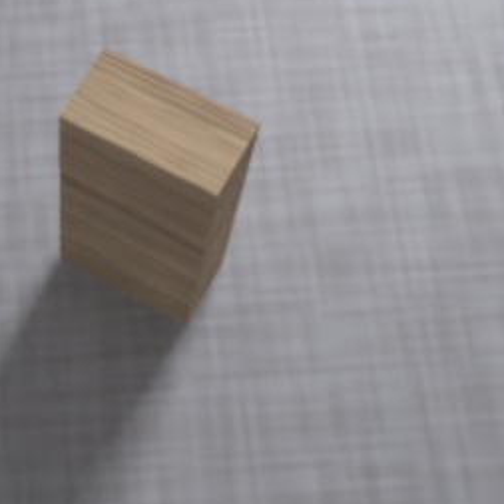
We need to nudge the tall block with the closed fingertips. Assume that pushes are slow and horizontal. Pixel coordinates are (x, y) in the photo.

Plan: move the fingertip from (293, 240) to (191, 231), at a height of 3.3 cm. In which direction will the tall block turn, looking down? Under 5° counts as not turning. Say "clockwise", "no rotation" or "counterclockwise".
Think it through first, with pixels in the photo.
In the photo, it goes mostly left.
The center of mass is at (149, 198). Projected to the push's height, it's at (145, 227).
The push's line passes through the center of mass.
Pushing left, through the center of mass, slides it with almost no turn.
Answer: no rotation
